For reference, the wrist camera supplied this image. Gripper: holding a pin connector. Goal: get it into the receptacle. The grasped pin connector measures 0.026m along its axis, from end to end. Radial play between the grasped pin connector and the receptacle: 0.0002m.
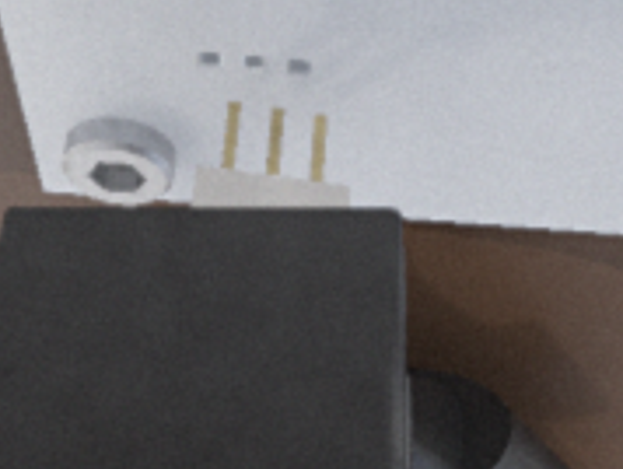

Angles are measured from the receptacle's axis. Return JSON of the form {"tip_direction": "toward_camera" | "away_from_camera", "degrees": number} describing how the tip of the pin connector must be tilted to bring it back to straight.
{"tip_direction": "toward_camera", "degrees": 7}
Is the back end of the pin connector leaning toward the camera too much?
Yes
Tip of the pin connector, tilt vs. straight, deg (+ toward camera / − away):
-7°
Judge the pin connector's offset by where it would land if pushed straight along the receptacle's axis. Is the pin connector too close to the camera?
No.
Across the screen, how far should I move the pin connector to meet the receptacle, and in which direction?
1.6 mm to the left
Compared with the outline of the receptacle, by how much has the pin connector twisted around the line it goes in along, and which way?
Clockwise, 6°.
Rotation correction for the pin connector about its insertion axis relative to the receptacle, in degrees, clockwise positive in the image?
-6
